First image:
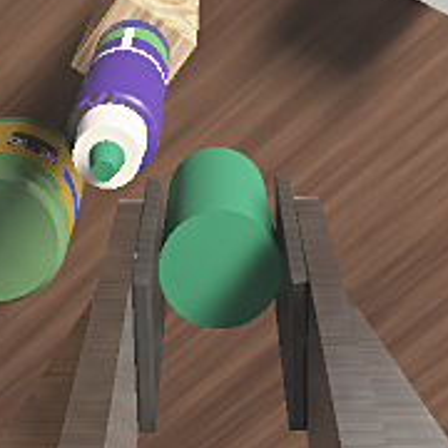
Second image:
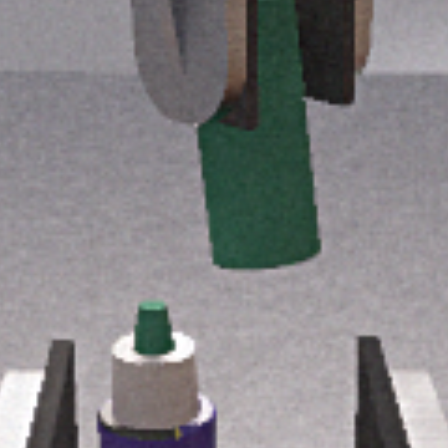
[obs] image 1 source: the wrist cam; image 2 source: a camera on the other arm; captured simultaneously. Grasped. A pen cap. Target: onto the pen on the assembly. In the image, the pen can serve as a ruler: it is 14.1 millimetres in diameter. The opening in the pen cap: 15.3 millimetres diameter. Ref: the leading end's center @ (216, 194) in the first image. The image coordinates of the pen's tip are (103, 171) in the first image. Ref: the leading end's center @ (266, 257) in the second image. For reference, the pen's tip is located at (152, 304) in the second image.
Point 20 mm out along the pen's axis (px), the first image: (90, 219)
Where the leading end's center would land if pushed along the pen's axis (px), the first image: (216, 186)
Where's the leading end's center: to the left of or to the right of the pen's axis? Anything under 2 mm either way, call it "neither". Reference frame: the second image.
Right
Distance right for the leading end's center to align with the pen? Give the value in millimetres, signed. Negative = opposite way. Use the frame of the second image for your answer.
-18.0
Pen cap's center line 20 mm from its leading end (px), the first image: (218, 226)
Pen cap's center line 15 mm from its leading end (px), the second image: (256, 164)
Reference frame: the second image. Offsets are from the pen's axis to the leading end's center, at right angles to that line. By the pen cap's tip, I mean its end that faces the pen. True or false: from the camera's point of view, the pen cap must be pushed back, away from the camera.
False
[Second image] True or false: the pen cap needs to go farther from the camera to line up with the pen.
False
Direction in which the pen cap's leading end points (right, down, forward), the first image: [0.00, -0.15, 0.99]
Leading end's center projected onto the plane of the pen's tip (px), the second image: (267, 277)
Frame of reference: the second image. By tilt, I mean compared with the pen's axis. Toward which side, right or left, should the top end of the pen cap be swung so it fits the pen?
right
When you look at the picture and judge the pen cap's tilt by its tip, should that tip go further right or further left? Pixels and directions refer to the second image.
The tip should go further left.
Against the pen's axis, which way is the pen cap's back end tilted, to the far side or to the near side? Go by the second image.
Far side
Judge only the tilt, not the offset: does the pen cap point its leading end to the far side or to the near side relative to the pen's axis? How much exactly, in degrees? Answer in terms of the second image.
Near side, 7 degrees
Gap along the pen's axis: 3.4 mm
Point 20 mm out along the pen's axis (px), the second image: (147, 179)
